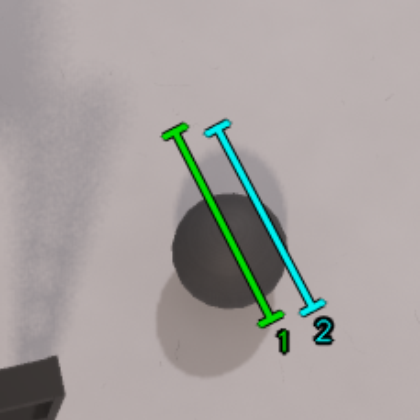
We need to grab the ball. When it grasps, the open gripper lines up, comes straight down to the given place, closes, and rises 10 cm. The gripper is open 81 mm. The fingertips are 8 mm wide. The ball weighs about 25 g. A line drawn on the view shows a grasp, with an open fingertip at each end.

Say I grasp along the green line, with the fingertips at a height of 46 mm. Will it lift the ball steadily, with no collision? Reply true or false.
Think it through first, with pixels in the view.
Open fingertips: (174, 131) and (270, 319)
Way in: clear.
Between the pads: nothing. They close 2 mm short of it.
Answer: false
